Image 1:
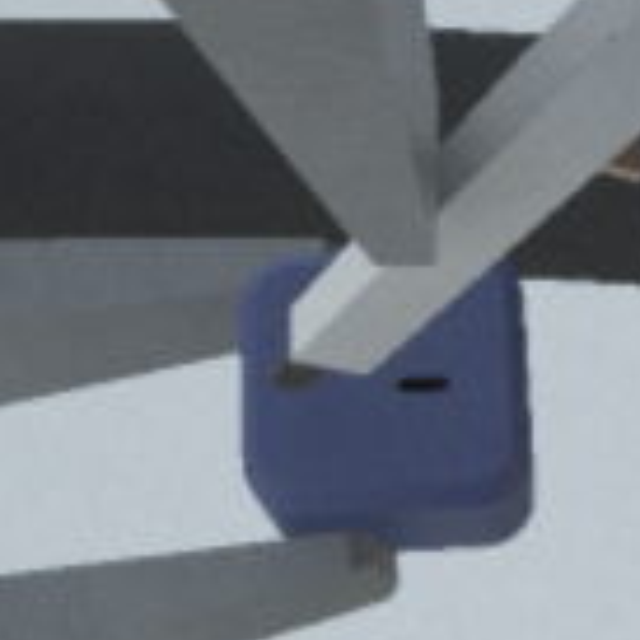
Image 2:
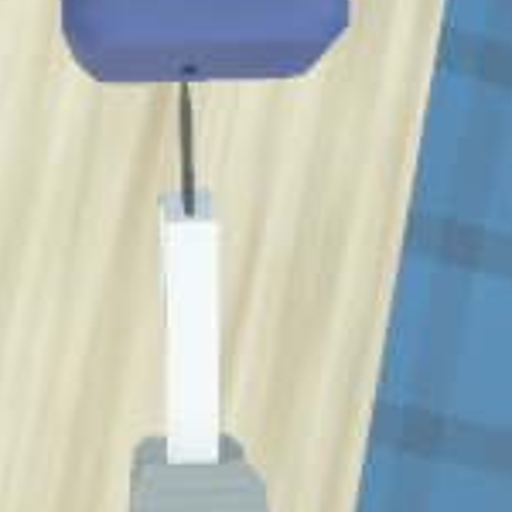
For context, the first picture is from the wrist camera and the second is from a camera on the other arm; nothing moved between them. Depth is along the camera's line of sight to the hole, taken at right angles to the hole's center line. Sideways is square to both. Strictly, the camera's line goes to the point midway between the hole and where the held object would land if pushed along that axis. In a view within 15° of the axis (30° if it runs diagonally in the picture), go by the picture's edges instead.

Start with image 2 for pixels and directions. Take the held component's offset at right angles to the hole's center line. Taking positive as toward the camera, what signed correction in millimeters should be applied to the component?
-12 mm
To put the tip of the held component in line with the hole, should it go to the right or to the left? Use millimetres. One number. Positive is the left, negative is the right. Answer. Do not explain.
0
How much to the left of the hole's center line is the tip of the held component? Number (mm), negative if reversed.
0
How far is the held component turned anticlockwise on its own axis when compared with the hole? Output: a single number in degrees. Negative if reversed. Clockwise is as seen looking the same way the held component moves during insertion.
-3
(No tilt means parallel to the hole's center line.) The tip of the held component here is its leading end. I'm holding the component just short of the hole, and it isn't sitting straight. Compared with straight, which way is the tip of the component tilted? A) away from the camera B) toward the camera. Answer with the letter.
B
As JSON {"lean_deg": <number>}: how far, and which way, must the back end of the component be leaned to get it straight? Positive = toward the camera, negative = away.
{"lean_deg": 29}
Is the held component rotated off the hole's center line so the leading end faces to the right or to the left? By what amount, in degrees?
right, 1°
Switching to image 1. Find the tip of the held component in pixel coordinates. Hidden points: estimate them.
[283, 386]
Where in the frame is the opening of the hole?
[423, 384]
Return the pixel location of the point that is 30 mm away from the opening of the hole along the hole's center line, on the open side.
[388, 243]
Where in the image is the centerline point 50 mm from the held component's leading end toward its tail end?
[548, 127]
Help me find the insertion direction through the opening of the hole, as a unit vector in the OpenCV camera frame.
[0.01, 0.17, 0.99]
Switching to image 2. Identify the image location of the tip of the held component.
[185, 87]
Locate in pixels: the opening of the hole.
[188, 70]
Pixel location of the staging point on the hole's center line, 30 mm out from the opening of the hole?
[198, 374]
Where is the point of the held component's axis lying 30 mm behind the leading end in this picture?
[191, 368]
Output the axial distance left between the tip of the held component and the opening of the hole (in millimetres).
3 mm
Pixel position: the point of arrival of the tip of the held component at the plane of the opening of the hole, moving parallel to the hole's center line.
[184, 49]
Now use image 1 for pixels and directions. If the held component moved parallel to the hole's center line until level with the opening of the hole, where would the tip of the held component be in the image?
[289, 398]
